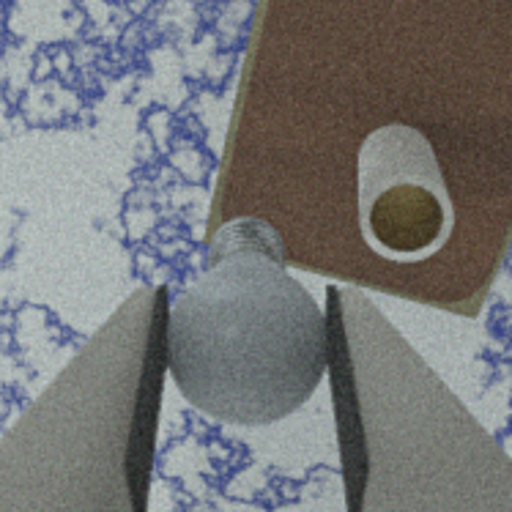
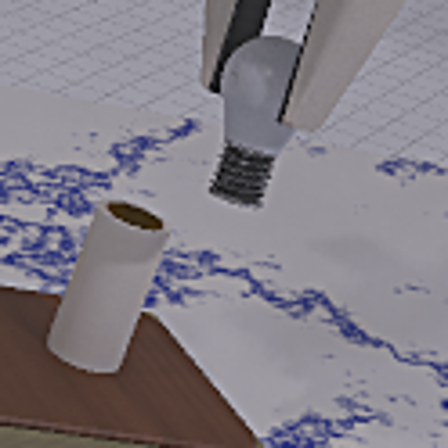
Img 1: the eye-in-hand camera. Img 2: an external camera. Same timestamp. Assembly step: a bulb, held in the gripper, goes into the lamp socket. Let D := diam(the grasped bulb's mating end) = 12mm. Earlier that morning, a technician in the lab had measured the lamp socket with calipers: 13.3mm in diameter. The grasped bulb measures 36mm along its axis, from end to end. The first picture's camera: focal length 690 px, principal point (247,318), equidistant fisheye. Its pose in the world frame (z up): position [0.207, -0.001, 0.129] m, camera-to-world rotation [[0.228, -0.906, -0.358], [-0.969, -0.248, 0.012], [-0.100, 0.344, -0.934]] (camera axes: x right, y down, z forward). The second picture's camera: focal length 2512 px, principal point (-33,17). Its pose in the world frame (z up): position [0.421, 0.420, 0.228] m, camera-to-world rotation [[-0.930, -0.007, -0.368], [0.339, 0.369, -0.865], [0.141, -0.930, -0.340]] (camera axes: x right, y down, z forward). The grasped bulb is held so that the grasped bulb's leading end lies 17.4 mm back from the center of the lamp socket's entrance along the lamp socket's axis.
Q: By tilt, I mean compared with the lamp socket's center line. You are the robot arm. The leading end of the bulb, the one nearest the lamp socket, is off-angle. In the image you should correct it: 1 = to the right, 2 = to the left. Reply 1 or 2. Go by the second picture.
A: 2
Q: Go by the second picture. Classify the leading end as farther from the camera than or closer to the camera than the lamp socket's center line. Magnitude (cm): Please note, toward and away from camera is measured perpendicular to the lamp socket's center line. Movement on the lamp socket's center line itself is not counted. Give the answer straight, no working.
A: 1.9 cm closer
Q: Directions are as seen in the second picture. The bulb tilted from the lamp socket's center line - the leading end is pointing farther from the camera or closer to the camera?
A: closer
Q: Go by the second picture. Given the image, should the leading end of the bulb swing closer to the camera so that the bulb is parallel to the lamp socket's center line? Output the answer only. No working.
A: no
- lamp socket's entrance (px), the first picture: (406,218)
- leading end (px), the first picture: (247,248)
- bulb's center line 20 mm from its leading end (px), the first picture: (246,321)
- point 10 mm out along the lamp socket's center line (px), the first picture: (410,241)
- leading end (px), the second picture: (234,199)
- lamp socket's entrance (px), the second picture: (135,216)
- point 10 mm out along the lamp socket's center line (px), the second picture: (150,175)
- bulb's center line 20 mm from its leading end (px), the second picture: (263,109)
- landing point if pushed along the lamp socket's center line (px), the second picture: (205,273)
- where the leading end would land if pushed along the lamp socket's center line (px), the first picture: (260,208)
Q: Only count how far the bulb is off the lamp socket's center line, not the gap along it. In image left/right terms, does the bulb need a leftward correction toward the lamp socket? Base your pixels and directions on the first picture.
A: No
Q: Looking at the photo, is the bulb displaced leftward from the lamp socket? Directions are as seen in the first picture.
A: Yes
